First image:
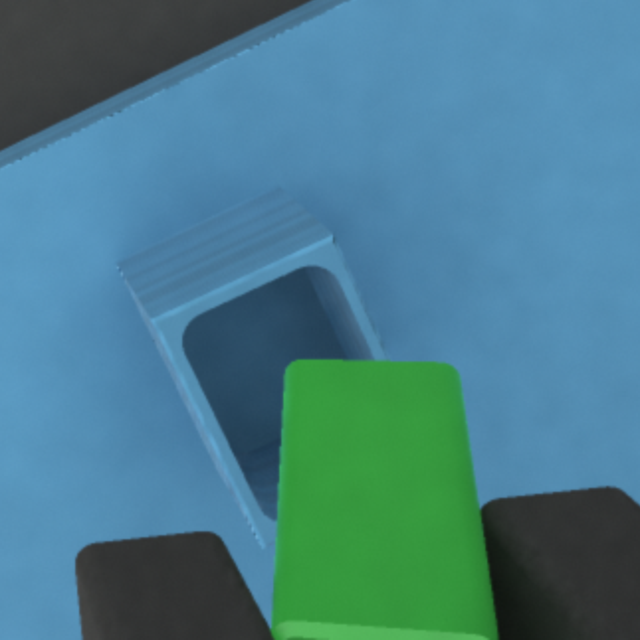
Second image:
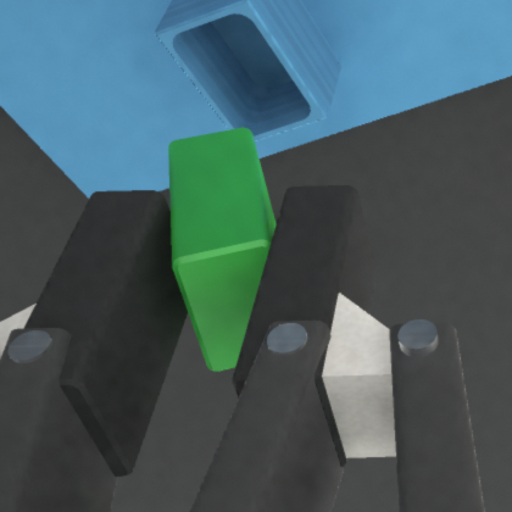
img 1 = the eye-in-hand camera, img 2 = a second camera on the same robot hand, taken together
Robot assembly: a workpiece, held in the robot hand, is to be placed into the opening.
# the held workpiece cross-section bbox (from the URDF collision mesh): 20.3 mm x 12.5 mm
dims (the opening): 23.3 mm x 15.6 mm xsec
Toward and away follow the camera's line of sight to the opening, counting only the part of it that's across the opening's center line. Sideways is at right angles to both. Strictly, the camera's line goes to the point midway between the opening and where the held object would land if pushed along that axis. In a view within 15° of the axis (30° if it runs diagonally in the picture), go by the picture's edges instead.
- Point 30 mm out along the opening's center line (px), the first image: (420, 553)
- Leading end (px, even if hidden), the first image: (374, 471)
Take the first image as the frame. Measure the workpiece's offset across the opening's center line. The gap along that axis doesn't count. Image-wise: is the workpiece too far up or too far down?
Too far up
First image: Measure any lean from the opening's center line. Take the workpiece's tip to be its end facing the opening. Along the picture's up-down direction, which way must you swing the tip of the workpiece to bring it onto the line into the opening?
Downward
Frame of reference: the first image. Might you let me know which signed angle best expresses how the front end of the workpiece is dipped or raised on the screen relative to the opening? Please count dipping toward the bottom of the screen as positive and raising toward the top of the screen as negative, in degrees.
-9°
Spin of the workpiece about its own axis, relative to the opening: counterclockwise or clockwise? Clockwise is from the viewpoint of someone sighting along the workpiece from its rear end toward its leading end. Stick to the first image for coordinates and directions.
Clockwise
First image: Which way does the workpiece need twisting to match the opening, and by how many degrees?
Counterclockwise, 20°
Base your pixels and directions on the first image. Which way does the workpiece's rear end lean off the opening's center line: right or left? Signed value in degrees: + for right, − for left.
-17
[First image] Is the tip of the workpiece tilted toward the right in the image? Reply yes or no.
yes
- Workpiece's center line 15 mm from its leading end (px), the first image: (379, 591)
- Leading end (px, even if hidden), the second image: (224, 186)
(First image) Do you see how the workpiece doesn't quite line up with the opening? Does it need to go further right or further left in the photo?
It needs to go further right.
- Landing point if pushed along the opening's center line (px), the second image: (257, 98)
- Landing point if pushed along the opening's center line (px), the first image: (281, 355)
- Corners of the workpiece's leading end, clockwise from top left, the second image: (171, 142), (246, 128), (272, 226), (203, 241)
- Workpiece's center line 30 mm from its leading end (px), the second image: (237, 299)
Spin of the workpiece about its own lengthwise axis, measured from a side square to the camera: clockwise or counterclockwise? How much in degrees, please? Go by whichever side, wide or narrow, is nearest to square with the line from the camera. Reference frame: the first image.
0 deg
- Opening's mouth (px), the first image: (298, 396)
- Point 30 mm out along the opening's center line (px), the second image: (200, 188)
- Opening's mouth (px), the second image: (243, 78)
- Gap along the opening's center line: 2.46 cm
